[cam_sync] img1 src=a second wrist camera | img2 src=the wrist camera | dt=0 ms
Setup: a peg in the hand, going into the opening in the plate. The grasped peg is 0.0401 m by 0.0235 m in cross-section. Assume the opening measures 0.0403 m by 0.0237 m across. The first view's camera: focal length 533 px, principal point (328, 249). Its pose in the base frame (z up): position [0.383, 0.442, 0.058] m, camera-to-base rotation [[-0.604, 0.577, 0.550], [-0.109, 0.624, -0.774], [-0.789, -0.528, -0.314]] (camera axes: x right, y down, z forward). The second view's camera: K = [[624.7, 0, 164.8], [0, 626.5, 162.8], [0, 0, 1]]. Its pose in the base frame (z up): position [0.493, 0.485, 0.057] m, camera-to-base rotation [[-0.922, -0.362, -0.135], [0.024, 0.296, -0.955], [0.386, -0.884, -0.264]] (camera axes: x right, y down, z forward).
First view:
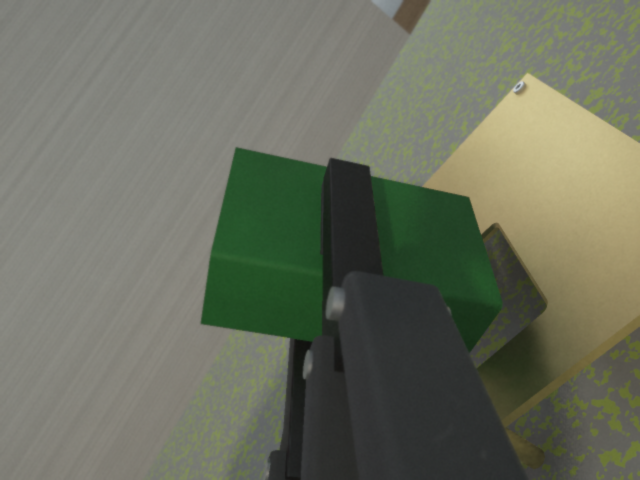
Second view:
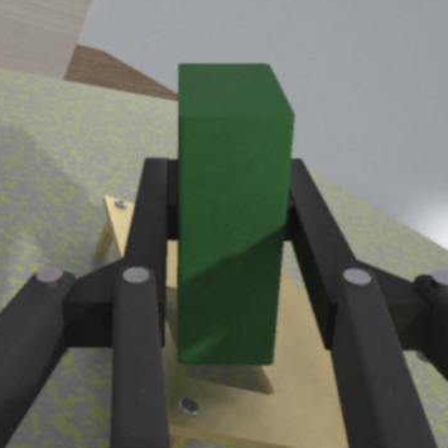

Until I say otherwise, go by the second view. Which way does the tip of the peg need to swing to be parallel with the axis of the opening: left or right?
Left
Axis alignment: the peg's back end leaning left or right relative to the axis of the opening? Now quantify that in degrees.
19° left
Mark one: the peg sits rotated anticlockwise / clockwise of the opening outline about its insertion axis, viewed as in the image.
clockwise
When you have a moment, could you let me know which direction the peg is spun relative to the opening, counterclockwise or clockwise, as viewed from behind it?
Clockwise
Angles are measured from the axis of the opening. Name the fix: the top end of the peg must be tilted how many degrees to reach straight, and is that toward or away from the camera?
15 degrees away from the camera
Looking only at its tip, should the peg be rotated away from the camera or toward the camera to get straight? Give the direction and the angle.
Toward the camera, 15°
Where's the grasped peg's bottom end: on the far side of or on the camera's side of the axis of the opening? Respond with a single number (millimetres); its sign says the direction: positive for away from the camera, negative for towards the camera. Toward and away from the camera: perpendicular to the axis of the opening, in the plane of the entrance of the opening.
0.0
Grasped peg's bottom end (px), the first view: (464, 276)
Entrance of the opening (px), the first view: (483, 290)
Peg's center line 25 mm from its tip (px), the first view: (372, 259)
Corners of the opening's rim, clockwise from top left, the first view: (437, 278), (494, 223), (546, 306), (469, 370)
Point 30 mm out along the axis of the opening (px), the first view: (398, 228)
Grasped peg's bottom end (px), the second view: (220, 312)
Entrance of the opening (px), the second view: (209, 334)
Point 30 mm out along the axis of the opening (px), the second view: (256, 240)
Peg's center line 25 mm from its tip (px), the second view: (223, 232)
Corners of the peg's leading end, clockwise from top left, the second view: (176, 270), (255, 270), (274, 365), (176, 364)
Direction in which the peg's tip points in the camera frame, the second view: [0.00, 0.91, 0.41]
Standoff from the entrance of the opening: 7.1 mm
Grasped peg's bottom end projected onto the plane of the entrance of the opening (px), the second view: (209, 334)
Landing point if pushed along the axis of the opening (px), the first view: (483, 290)
